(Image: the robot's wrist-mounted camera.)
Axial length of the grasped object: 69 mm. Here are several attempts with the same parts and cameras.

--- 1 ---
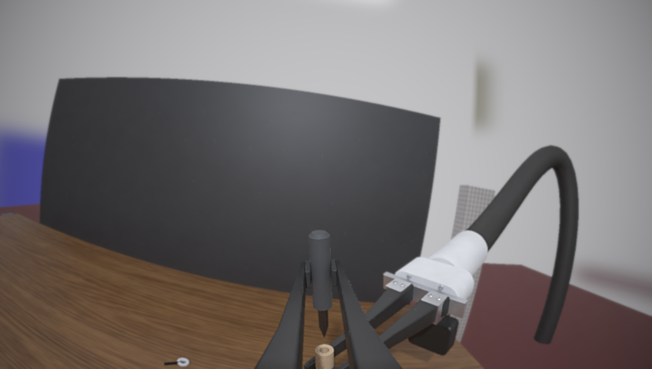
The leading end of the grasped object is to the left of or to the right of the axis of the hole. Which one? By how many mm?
0.1 mm right
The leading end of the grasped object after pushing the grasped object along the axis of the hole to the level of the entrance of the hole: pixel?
(324, 349)
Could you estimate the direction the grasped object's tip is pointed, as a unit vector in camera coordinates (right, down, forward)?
[0.04, 0.99, 0.15]

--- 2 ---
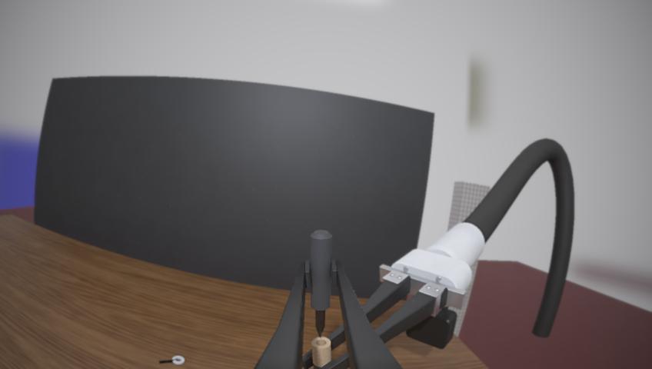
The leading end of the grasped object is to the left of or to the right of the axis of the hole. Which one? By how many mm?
0.6 mm left
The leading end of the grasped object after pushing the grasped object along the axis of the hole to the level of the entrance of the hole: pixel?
(320, 341)
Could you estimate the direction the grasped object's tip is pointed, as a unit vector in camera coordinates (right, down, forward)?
[-0.02, 0.99, 0.15]

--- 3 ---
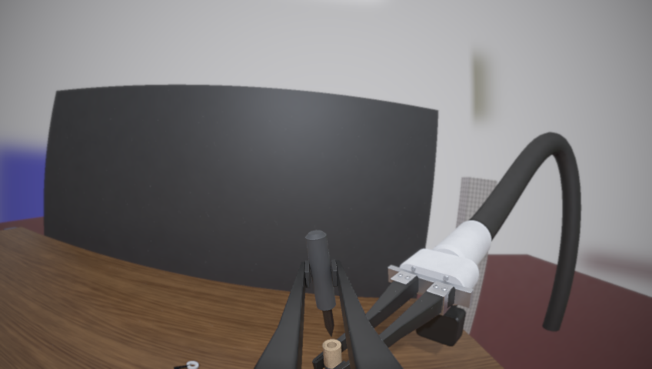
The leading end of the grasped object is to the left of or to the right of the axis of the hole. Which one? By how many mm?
0.1 mm right
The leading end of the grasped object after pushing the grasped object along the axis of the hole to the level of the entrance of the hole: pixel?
(331, 346)
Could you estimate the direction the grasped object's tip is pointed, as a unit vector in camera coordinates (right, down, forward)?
[0.13, 0.98, 0.15]
